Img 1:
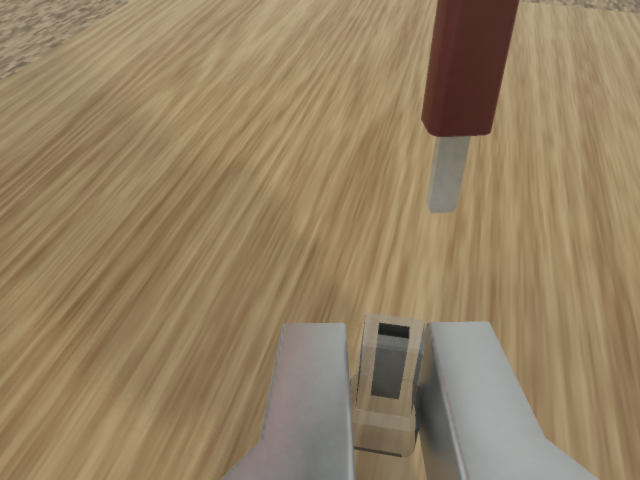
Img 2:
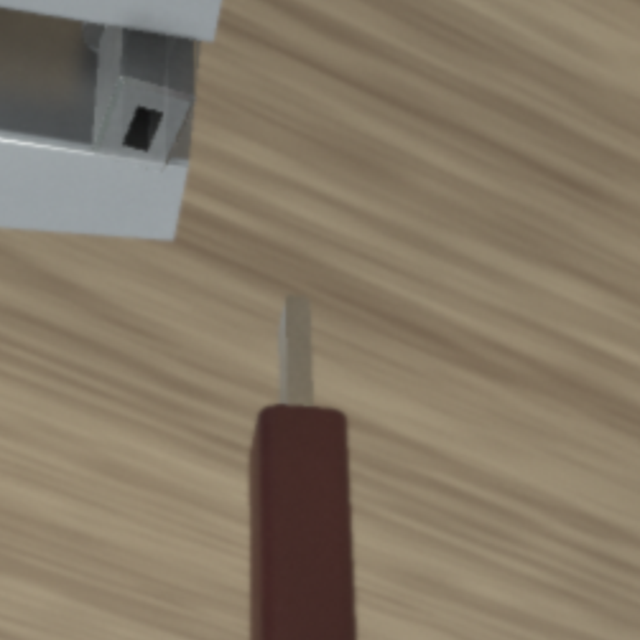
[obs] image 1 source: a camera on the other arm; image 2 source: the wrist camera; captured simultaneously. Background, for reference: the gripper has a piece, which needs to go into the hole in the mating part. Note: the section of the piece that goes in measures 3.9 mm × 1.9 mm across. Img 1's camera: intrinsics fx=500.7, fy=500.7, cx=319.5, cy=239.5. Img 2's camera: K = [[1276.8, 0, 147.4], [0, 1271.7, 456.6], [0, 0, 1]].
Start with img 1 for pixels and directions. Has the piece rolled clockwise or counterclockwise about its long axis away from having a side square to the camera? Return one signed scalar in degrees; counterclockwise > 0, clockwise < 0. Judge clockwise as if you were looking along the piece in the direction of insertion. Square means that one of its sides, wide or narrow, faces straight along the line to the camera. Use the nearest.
21

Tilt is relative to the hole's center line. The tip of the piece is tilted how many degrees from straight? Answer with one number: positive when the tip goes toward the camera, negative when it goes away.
-2°

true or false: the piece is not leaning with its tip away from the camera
false

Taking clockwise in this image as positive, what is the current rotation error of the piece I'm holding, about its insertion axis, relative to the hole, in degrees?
-15°

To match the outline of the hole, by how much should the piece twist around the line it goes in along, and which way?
Clockwise, 15°.

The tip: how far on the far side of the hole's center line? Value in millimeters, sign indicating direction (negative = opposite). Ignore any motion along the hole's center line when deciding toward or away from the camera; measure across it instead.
14.8

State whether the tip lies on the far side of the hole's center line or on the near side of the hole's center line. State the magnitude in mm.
14.8 mm to the far side

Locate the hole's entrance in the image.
[393, 330]

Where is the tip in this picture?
[440, 209]

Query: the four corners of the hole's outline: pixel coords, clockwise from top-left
[379, 322], [409, 326], [409, 338], [377, 334]

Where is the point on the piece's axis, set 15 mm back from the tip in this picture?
[457, 111]

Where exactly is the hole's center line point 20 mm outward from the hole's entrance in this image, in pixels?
[411, 206]

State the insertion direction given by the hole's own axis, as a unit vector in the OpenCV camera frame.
[-0.01, 0.80, 0.60]

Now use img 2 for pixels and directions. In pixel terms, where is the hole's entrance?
[142, 129]

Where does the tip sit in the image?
[293, 308]

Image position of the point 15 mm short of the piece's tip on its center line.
[297, 458]

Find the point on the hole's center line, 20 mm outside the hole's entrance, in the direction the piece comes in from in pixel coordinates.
[136, 317]

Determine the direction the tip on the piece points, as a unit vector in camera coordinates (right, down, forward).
[0.05, -0.80, 0.60]

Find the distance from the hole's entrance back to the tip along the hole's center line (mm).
10.8

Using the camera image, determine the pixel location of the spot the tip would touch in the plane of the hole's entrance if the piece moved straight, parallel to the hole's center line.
[287, 214]

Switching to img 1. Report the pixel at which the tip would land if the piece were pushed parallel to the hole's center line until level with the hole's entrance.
[429, 267]
